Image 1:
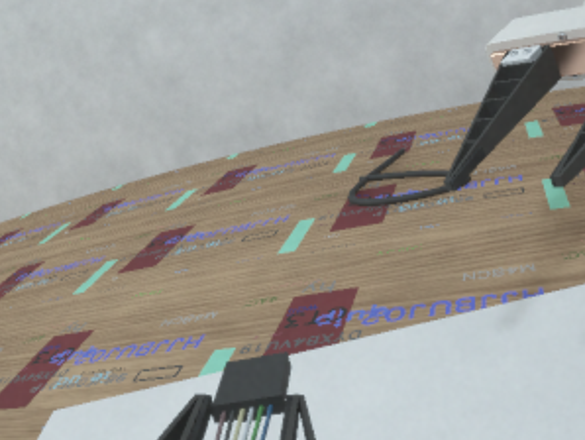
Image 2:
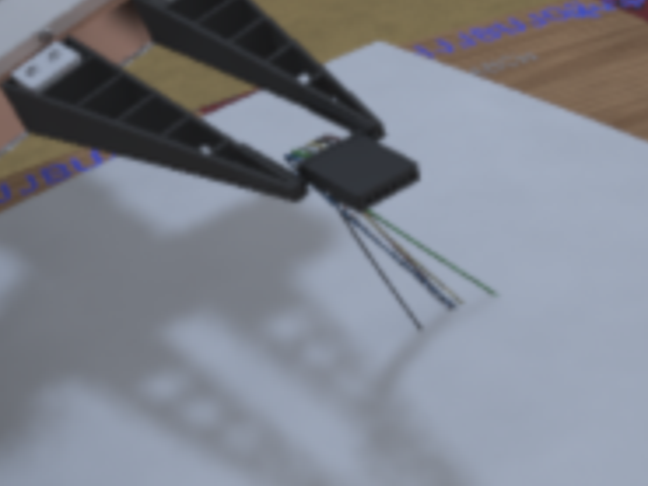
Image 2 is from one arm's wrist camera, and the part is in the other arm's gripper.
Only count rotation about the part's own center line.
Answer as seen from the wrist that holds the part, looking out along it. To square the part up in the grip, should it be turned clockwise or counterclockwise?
Clockwise
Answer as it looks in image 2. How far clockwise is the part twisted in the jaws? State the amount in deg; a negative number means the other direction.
10.8
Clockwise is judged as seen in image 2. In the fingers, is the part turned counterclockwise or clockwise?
Clockwise
